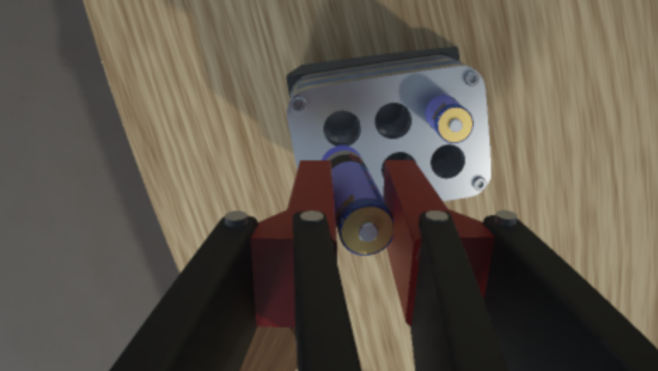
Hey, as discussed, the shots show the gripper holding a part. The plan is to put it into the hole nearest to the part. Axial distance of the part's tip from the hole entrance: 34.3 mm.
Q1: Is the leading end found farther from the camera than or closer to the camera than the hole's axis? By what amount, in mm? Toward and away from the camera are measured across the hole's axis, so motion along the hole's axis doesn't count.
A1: 3.3 mm farther
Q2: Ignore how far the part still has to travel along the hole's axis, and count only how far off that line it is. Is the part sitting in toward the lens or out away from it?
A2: out
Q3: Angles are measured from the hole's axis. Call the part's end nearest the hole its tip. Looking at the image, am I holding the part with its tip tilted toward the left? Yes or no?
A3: Yes
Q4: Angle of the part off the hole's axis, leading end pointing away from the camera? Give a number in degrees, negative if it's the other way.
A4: -1
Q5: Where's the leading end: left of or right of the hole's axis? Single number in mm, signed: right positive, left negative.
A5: -2.5
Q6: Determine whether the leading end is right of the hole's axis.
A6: No
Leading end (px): (341, 165)
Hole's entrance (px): (342, 129)
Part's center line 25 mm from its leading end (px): (352, 193)
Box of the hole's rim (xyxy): [323, 110, 361, 147]
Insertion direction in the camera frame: [0.01, -0.35, 0.94]
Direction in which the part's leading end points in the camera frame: [-0.07, -0.35, 0.93]
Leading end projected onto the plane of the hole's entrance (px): (337, 138)
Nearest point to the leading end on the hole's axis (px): (347, 155)
